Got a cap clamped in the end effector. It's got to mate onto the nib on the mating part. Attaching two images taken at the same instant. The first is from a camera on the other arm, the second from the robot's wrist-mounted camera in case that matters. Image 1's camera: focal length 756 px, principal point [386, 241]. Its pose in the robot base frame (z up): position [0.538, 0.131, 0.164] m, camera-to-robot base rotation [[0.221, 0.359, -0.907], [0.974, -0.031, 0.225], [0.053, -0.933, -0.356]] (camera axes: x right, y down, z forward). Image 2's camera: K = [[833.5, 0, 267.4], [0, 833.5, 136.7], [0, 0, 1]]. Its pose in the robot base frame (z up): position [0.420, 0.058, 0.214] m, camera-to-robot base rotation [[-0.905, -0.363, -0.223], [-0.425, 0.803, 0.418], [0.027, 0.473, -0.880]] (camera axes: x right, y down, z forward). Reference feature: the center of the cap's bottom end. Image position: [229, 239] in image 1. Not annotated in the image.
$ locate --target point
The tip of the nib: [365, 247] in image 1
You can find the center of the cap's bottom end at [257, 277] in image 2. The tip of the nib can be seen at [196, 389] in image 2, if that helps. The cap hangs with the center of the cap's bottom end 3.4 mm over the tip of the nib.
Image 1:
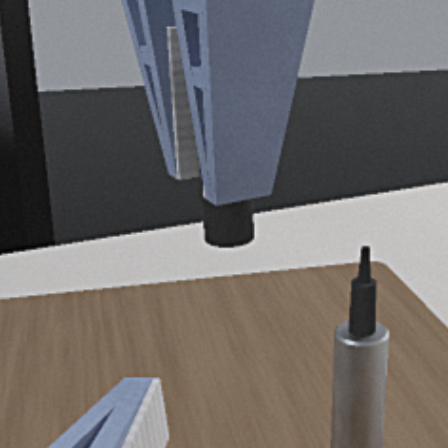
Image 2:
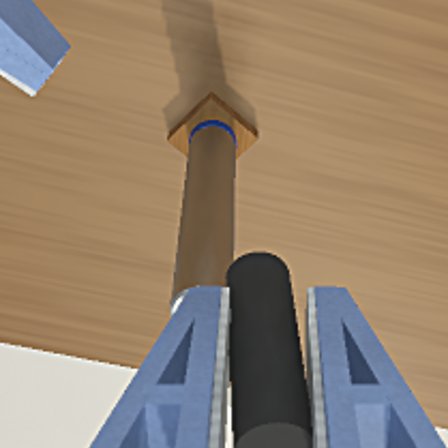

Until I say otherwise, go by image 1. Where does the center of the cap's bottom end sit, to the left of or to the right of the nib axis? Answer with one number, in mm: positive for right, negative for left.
-29.9
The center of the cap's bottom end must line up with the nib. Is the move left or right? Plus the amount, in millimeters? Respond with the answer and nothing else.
Right, 29.9 mm
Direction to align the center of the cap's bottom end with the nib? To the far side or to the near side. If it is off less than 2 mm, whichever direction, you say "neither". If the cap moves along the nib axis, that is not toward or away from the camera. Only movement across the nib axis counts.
Far side
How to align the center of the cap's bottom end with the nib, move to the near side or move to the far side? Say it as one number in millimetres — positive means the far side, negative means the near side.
5.4
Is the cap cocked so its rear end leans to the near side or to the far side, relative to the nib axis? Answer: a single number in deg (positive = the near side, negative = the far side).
-2
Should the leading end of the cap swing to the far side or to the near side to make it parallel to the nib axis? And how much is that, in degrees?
Far side, 2°
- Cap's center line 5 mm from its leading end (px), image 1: [228, 217]
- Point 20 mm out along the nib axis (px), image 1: [369, 161]
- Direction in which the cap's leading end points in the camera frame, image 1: [-0.01, 0.94, 0.33]
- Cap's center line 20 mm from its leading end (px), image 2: [266, 362]
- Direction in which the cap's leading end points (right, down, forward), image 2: [-0.07, -0.46, 0.89]
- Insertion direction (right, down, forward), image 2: [-0.03, -0.47, 0.88]
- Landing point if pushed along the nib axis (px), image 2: [257, 264]
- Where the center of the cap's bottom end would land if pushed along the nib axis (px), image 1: [230, 254]
